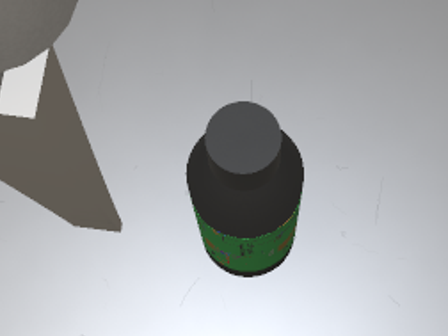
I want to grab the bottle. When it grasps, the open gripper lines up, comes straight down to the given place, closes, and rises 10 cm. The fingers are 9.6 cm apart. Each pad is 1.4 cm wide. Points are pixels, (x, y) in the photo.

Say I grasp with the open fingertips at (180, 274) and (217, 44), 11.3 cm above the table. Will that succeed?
No
